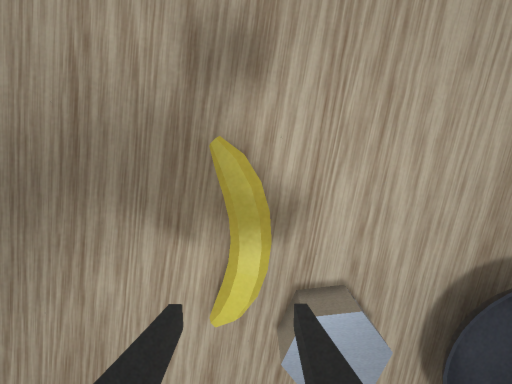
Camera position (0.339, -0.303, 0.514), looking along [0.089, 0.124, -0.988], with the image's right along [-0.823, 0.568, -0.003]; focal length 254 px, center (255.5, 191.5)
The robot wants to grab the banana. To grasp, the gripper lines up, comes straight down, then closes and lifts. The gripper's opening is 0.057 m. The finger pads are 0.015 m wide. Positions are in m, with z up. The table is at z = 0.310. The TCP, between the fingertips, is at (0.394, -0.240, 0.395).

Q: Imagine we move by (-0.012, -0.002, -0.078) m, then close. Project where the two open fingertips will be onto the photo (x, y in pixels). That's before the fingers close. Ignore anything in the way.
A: (221, 245) and (291, 244)

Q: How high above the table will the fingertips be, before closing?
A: 0.007 m

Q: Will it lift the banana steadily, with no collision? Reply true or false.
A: true
